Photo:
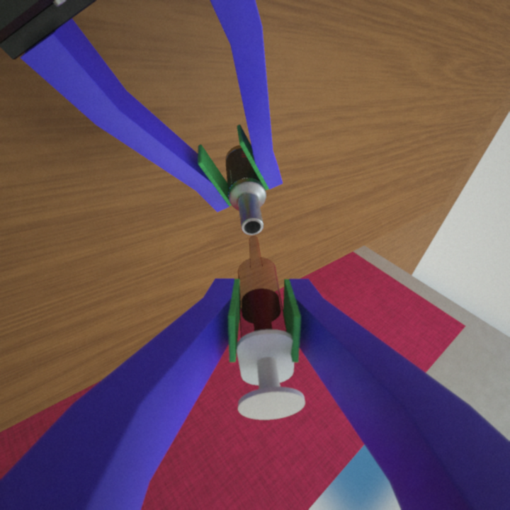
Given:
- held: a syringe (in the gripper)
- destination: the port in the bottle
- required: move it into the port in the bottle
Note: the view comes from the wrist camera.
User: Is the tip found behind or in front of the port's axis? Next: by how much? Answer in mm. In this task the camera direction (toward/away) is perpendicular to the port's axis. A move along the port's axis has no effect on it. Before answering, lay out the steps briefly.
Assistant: Tip at (253, 239), port at (252, 227)
Gap along the axis ≈ 3.0 mm
Pushed straight in, it lands at (252, 235)
Its miss has a component of 7.7 px away from the viewer
Scale that way ≈ 1.43 px/mm
Offset = 7.7 / 1.43 = 5.4 mm
Answer: 5.4 mm behind
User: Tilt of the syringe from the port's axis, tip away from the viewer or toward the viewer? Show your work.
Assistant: If it were straight, the syringe would be seen about 45° from end-on
It's seen about 40° from end-on
Its back end leans 45 - 40 = 5° toward the viewer, so its tip points away from the viewer
Answer: Away
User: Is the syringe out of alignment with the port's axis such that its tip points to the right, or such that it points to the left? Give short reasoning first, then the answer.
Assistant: Tip at (253, 239)
50 mm back along its center line: (262, 320)
If it were straight, that would be at (267, 326)
The difference has a component of 3.9 px to the left
At about 2.52 px/mm, that's 3.9 / 2.52 = 1.5 mm
Its back end leans asin(1.5 / 50) = 2° that way, so its tip points to the right
Answer: Right
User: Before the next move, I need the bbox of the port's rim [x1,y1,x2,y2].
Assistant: [244, 220, 260, 233]
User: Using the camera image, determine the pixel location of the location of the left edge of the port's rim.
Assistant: (244, 228)
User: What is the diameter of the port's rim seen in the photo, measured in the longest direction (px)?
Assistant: 17
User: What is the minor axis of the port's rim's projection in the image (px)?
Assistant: 13
